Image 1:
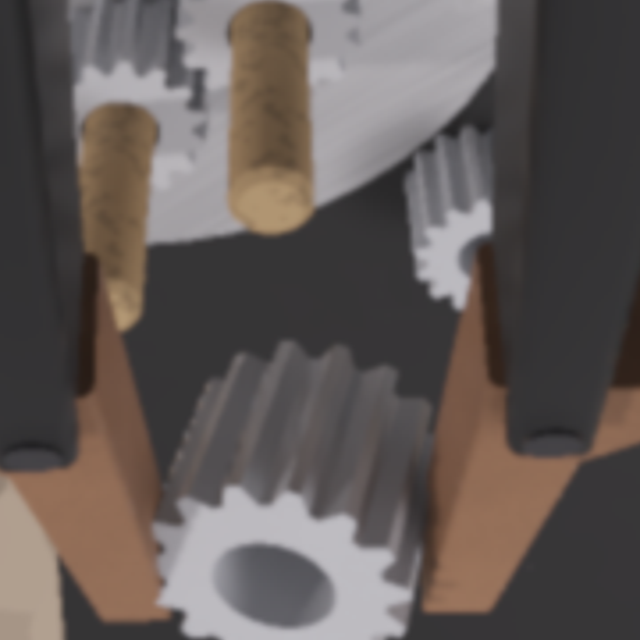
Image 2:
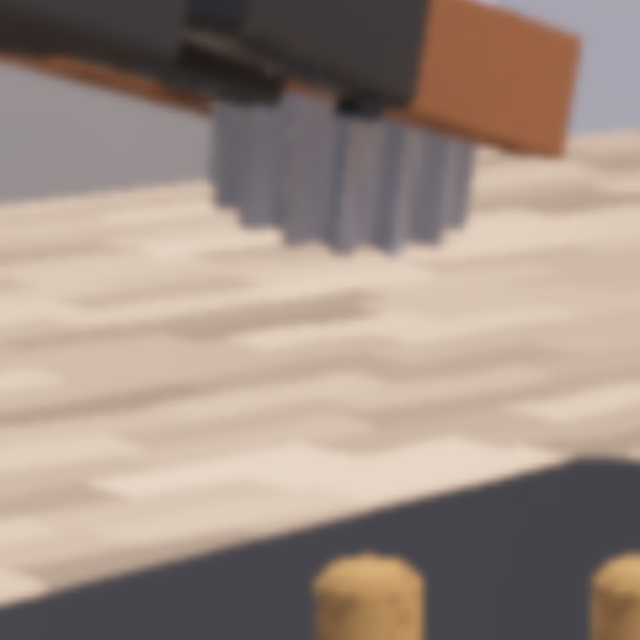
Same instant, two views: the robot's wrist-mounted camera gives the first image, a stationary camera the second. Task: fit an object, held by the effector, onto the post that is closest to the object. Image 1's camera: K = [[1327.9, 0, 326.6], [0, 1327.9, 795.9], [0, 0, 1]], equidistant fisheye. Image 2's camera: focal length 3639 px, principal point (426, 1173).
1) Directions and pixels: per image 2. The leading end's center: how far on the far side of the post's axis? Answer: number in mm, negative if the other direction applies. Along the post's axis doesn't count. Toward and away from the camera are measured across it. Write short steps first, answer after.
Image 2: leading end at (338, 201), post at (368, 568)
Image 1: leading end at (320, 439), post at (271, 207)
Let g be the gap along the axis, d the offset away from image 2's camera, and s the offset to the right in image 2
s ≈ -2.9 mm
In image 2 it looks 39.0 mm out along the axis: 0.97 g + 0.25 d = 39.0
In image 1 it looks 5.3 mm across the axis (right is positive): 0.61 d - 0.79 s = 5.3
Solving: g = 38.9 mm, d = 4.9 mm
Answer: 4.9

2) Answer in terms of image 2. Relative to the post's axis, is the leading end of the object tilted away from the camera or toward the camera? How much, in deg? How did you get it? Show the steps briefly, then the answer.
If it were straight, the object would be seen about 81° from end-on
It's seen about 67° from end-on
Its tail end leans 81 - 67 = 14° toward the camera, so its leading end points away from the camera
Answer: 14° away

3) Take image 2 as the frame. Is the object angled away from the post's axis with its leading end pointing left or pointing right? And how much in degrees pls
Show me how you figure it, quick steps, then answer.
Leading end at (338, 201)
10 mm back along its center line: (348, 112)
If it were straight, that would be at (337, 105)
The difference has a component of 11.0 px right
At about 9.41 px/mm, that's 11.0 / 9.41 = 1.2 mm
Its tail end leans asin(1.2 / 10) = 7° that way, so its leading end points left
Answer: 7° left
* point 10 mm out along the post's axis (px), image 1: (271, 257)
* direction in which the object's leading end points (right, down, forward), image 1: [0.21, -0.83, 0.52]
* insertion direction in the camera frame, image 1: [-0.03, -0.91, 0.42]
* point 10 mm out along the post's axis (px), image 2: (367, 478)
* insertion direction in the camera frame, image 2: [0.00, 0.91, 0.41]
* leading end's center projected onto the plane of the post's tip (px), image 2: (342, 557)
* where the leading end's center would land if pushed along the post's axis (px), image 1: (311, 218)
